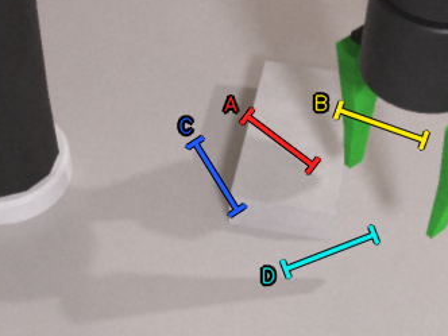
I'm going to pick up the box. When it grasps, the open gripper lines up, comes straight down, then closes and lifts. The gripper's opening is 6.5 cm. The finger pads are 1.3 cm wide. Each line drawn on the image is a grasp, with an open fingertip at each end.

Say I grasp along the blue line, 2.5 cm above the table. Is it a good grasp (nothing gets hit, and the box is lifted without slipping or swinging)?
No
